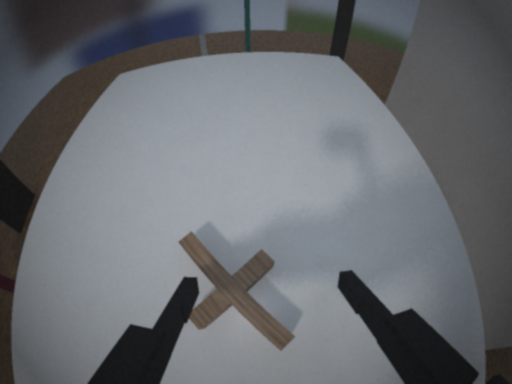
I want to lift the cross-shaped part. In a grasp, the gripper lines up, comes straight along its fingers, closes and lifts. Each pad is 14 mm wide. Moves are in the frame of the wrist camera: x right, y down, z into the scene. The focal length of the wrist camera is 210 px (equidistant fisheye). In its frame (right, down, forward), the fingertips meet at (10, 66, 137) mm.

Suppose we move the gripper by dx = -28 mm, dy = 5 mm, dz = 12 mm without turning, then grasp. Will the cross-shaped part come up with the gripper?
Yes

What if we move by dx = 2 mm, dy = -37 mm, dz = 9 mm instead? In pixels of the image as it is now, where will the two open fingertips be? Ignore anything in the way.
(201, 232) and (339, 228)
